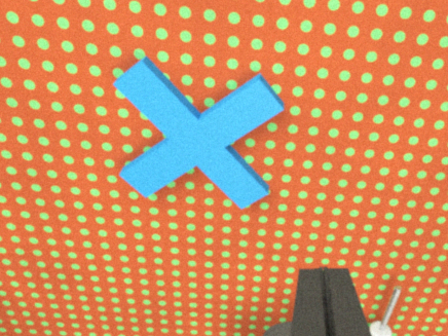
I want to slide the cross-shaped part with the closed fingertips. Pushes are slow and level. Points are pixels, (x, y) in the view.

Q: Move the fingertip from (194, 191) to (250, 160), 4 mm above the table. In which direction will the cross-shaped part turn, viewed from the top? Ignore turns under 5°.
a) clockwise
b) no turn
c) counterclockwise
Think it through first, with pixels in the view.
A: In the view, it goes mostly right.
The center of mass is at (198, 140).
The push's line passes below the center of mass.
Pushing right, below the center of mass, turns it counterclockwise.
Answer: c
